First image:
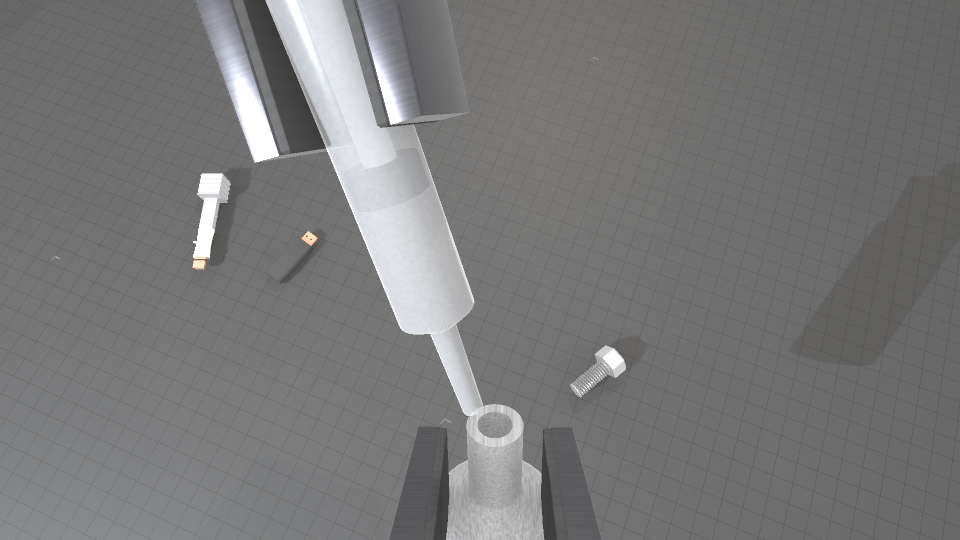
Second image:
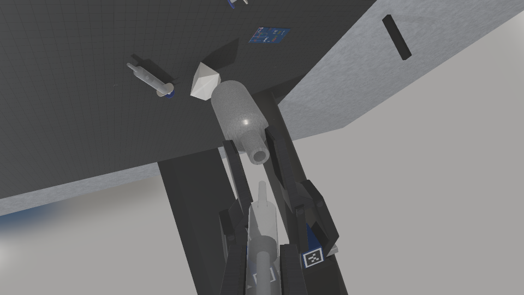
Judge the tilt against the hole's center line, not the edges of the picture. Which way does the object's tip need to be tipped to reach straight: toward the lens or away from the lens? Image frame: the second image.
Toward the lens, by 9.4°.
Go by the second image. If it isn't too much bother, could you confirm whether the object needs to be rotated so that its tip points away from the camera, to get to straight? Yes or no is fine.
No
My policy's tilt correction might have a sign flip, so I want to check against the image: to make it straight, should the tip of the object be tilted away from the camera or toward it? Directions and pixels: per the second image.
The tip should be tilted toward the camera.
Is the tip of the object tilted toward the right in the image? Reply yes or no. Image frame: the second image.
yes
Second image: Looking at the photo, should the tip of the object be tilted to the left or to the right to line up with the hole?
To the left.
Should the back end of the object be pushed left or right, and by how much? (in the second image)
Right, 14.8°
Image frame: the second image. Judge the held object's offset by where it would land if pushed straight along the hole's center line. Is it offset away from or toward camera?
Away
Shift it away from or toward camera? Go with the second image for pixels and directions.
Toward
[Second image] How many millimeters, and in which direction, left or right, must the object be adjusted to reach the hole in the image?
6 mm, right
